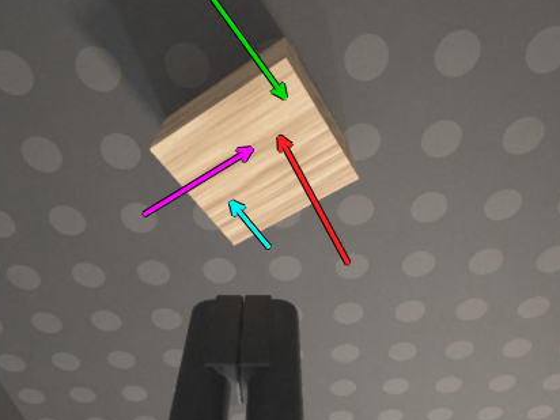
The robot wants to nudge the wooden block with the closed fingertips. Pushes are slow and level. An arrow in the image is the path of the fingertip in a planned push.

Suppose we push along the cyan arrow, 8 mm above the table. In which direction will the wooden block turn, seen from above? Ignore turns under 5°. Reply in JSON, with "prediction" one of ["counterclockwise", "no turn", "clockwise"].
{"prediction": "clockwise"}
